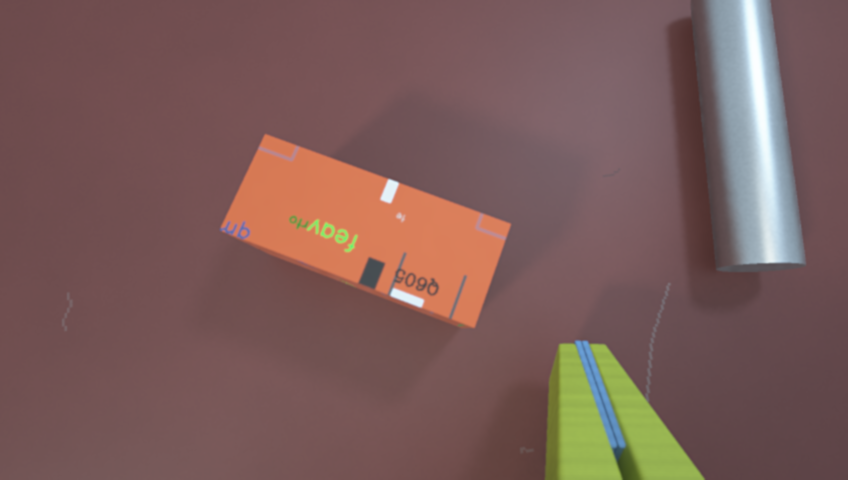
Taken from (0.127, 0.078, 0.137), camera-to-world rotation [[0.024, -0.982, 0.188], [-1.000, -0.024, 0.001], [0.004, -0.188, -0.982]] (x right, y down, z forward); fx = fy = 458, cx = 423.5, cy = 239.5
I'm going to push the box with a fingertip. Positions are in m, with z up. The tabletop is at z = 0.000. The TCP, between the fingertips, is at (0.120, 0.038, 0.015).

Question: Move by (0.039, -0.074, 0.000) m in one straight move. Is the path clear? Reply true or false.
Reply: false
